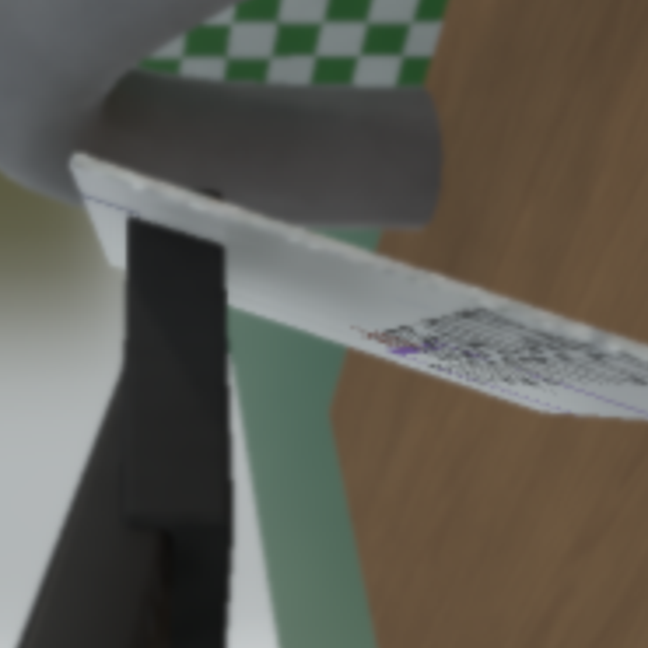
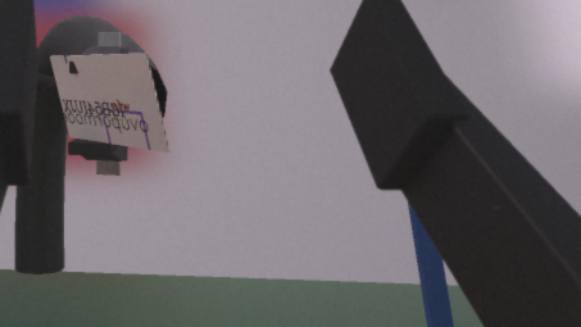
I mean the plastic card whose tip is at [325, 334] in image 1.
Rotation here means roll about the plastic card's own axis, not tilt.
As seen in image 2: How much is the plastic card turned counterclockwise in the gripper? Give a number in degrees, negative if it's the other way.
18
